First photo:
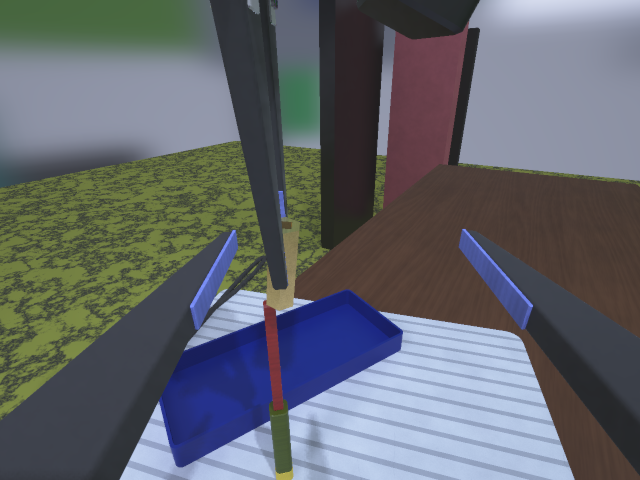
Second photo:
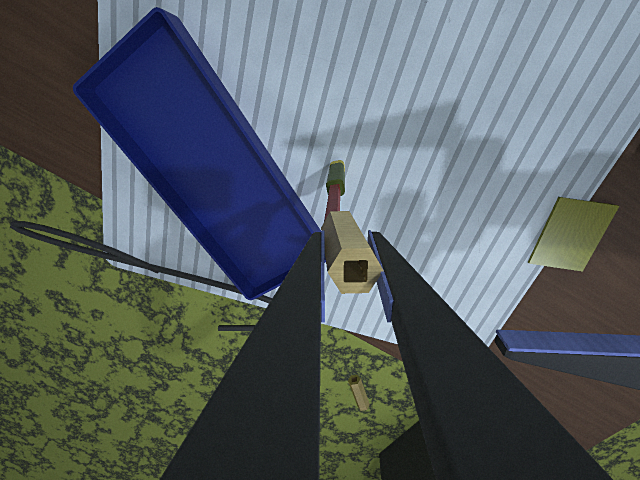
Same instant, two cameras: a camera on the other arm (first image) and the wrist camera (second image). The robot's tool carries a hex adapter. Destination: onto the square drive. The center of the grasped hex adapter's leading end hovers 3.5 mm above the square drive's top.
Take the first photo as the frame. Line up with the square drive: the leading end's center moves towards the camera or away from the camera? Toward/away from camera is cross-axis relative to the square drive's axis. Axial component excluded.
Away

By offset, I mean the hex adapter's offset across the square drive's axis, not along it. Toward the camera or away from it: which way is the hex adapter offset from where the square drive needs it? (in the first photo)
Toward

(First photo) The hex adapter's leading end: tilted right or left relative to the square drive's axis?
Left

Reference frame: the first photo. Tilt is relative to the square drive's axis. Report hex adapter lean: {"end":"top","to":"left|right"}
{"end":"top","to":"right"}

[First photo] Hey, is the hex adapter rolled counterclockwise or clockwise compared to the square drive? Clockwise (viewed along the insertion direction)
Clockwise

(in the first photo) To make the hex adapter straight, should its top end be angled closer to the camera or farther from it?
It should be angled farther from the camera.

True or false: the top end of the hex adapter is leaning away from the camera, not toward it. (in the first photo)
False
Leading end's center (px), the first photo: (280, 300)
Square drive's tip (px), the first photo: (268, 301)
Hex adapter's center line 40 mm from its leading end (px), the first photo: (283, 235)
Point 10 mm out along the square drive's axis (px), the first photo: (267, 286)
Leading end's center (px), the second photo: (339, 227)
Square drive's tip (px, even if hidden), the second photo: (330, 238)
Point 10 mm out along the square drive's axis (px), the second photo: (329, 248)
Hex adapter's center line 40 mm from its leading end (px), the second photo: (352, 263)
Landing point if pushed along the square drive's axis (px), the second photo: (339, 224)
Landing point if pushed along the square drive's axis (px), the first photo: (280, 306)
